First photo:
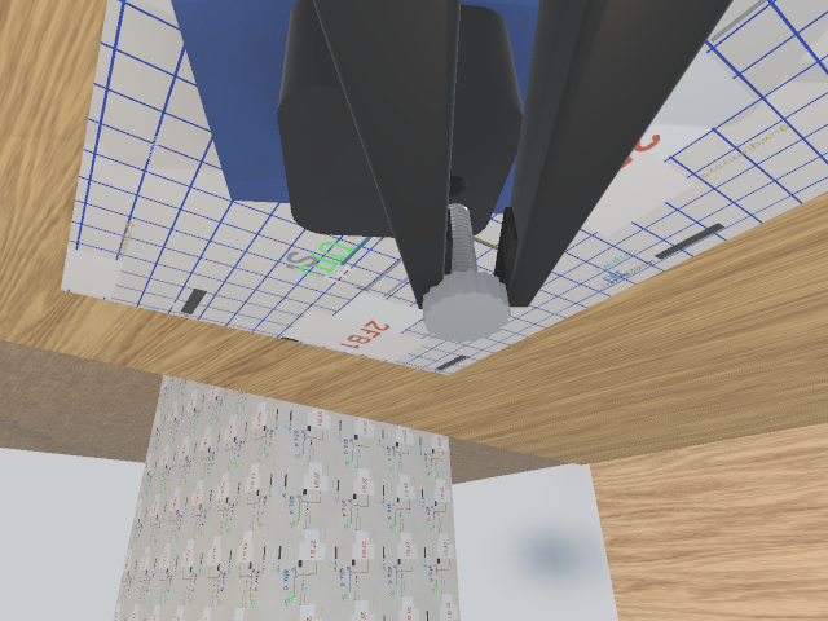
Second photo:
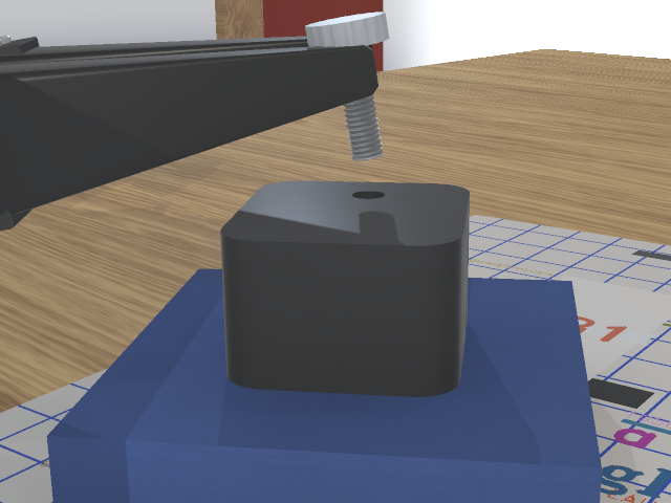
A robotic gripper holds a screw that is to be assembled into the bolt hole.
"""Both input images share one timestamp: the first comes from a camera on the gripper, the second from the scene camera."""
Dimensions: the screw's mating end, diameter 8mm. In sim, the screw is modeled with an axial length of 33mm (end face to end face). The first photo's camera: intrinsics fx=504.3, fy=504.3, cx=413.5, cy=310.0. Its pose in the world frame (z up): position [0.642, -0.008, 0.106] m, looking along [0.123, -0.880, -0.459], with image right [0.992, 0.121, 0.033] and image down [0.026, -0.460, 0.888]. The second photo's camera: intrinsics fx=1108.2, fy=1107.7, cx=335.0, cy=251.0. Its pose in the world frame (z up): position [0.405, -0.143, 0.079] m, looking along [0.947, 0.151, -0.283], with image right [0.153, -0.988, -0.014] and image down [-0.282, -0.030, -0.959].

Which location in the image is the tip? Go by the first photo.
(454, 214)

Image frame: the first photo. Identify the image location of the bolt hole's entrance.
(451, 186)

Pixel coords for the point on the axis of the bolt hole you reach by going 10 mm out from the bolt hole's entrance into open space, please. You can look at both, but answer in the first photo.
(454, 216)

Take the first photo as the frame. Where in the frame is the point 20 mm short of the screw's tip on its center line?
(461, 273)

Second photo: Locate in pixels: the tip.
(367, 157)

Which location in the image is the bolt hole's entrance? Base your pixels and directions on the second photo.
(368, 194)

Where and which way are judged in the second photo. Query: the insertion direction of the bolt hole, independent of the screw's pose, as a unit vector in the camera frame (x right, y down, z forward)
[0.01, 0.96, 0.28]

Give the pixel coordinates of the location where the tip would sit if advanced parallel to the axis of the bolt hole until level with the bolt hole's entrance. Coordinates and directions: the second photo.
(368, 194)

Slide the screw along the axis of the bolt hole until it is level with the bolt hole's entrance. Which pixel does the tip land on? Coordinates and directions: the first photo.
(451, 186)

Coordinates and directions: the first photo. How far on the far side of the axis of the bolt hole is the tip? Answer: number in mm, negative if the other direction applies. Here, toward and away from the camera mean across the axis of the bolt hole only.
-0.1
